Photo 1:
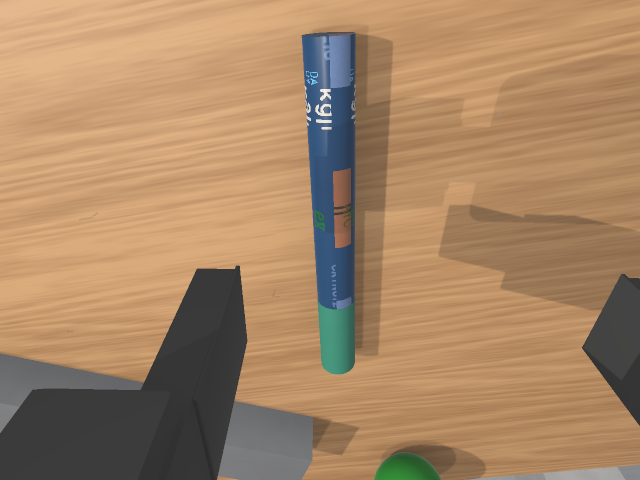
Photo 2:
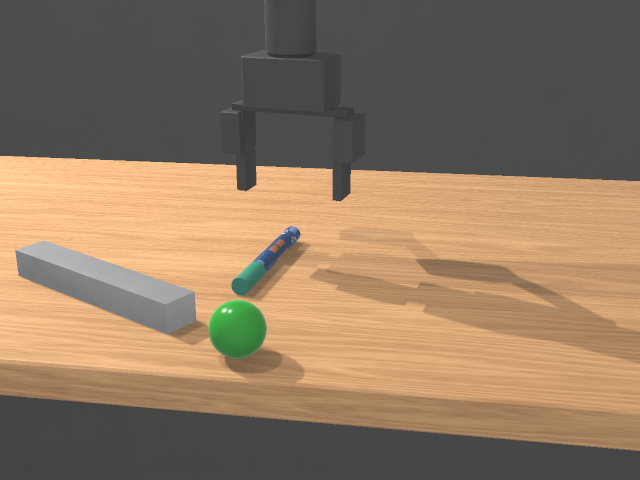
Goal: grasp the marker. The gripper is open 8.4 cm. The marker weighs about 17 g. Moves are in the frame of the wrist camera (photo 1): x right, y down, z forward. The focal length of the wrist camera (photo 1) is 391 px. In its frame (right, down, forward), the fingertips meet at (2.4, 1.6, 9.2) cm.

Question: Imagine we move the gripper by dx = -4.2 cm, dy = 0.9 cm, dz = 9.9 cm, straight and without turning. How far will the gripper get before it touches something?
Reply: About 9.3 cm
